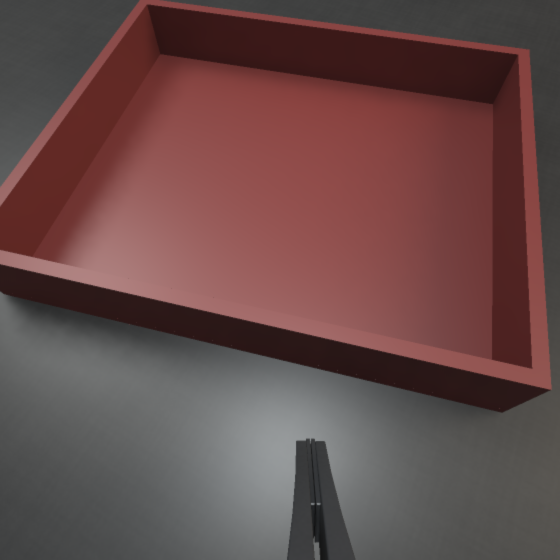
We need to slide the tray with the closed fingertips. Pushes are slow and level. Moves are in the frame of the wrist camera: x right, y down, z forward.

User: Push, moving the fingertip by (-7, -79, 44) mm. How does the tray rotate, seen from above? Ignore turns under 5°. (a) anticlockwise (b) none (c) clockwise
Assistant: b
